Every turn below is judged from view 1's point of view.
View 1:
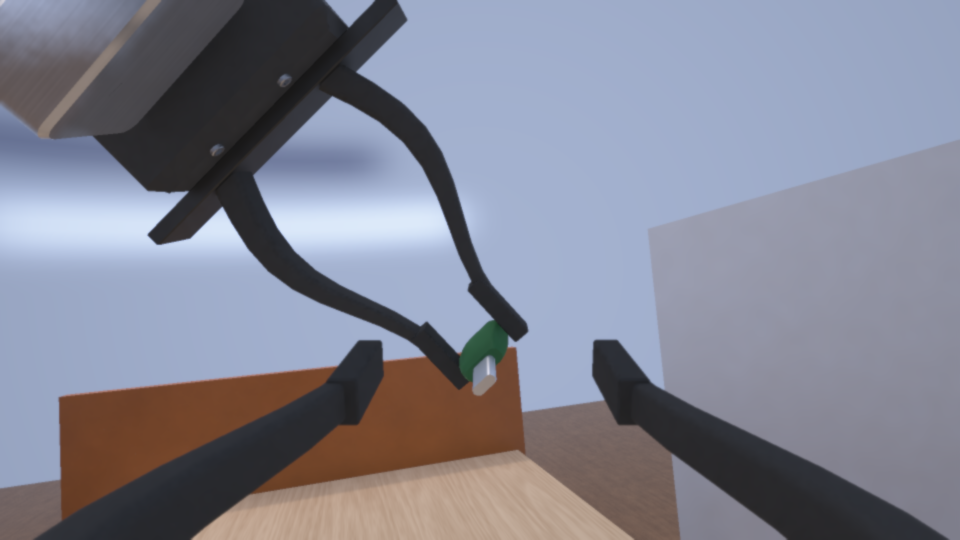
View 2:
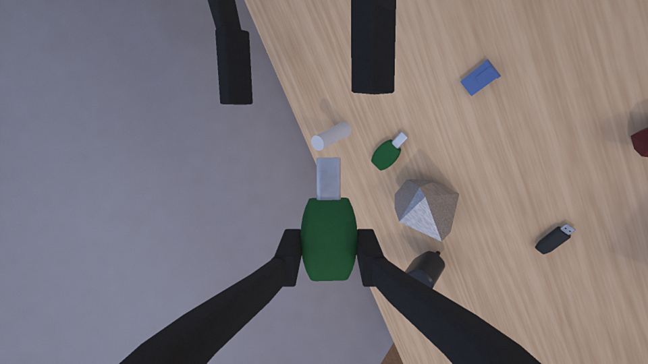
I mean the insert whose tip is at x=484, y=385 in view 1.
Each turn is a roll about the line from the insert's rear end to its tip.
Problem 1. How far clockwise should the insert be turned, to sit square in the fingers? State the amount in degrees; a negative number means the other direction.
3
